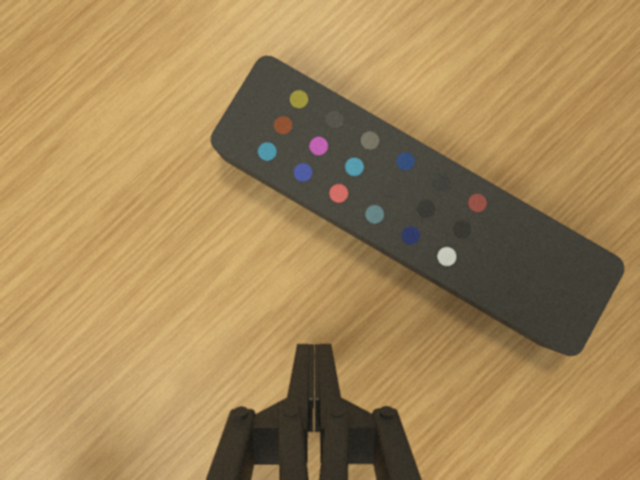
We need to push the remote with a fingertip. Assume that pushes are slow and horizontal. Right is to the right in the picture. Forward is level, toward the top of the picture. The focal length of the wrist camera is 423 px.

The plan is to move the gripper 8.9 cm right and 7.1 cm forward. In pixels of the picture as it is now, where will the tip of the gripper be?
(528, 184)

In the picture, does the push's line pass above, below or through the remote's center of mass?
Below it

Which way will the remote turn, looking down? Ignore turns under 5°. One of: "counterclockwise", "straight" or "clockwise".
counterclockwise
